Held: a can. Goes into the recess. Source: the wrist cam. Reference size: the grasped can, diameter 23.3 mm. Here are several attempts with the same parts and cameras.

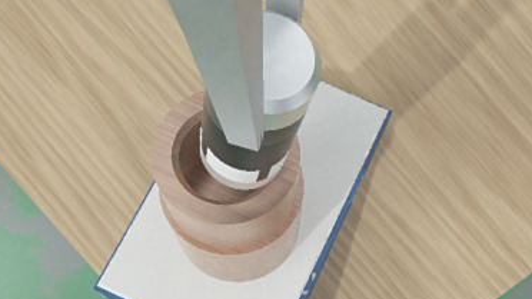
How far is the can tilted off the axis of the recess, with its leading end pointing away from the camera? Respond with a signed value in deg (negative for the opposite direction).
4
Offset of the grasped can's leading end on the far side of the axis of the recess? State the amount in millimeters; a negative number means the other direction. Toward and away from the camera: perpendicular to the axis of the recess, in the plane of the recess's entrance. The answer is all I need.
-1.8
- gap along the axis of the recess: 3.6 mm

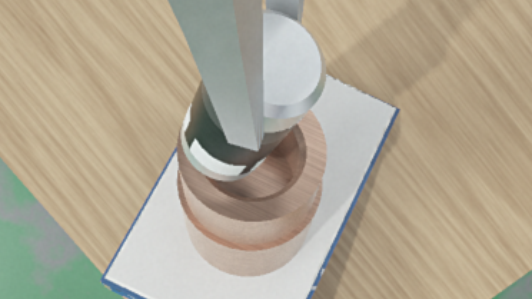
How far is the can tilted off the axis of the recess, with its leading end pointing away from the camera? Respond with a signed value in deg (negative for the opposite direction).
5
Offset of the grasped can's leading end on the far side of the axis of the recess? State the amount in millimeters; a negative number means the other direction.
0.5
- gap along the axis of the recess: 3.6 mm

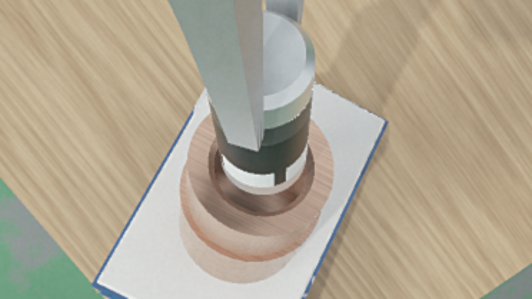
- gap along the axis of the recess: 4.8 mm

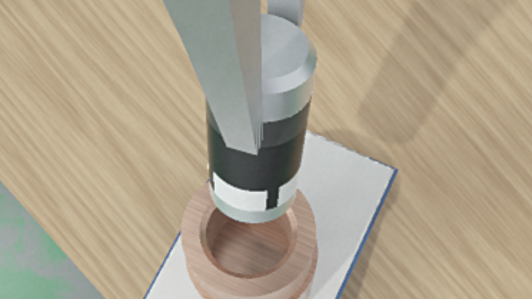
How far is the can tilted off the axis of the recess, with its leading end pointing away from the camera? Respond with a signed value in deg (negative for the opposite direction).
-15
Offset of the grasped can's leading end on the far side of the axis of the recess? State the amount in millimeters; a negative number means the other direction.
2.1
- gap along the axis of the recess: 26.4 mm

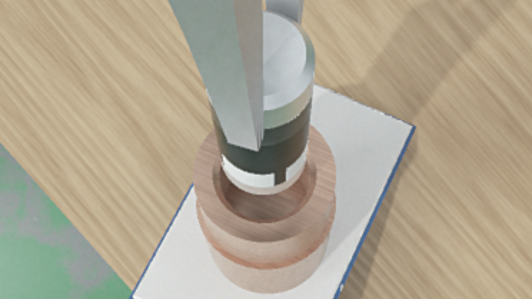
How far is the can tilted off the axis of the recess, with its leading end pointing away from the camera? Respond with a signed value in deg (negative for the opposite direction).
0
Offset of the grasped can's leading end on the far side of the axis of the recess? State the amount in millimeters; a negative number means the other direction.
0.0
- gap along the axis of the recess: 10.6 mm
